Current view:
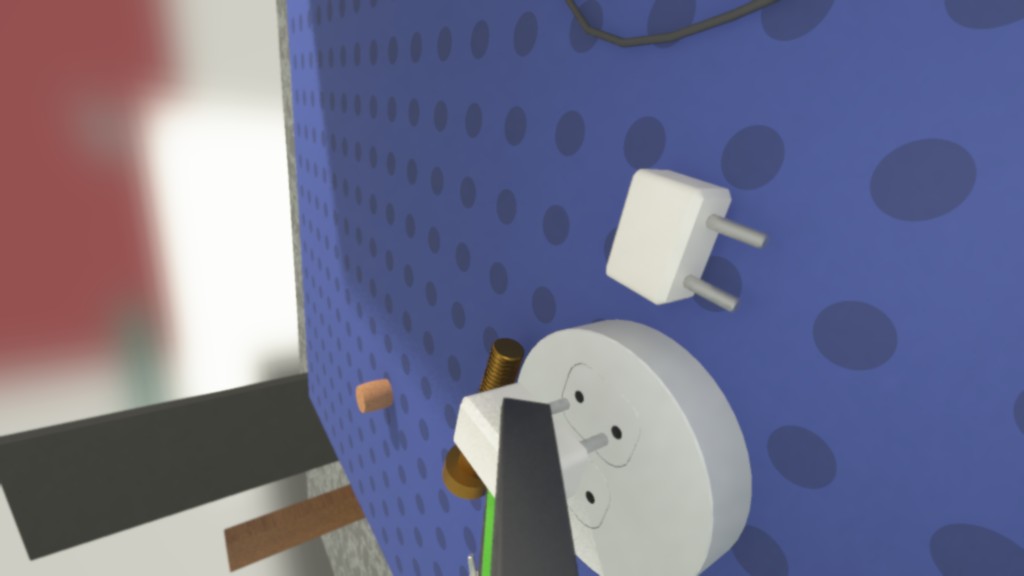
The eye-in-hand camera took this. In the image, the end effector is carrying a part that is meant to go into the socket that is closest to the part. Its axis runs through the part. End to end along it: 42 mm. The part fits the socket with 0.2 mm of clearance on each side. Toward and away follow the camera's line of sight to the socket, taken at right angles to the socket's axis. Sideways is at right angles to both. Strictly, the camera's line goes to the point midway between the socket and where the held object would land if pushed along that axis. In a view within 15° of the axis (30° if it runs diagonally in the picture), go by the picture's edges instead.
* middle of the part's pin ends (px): [584, 420]
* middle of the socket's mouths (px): [597, 413]
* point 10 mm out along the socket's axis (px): [576, 422]
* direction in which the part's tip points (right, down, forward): [0.80, -0.10, 0.59]
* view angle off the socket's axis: 49 deg
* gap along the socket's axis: 5.7 mm
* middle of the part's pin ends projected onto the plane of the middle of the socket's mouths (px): [596, 415]
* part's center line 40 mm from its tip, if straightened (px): [487, 458]
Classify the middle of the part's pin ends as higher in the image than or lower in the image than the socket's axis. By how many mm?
lower, 0.5 mm
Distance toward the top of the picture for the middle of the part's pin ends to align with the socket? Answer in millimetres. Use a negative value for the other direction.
0.5
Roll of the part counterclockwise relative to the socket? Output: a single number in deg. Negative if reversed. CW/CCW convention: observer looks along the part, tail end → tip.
2
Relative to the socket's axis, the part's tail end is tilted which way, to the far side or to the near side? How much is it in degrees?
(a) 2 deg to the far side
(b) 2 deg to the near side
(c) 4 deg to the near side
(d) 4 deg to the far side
b
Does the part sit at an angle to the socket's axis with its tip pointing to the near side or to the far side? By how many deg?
far side, 2 deg
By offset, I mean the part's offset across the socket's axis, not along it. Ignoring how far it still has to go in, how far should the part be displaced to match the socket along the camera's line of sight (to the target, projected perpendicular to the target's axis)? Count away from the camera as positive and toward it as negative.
-0.9 mm
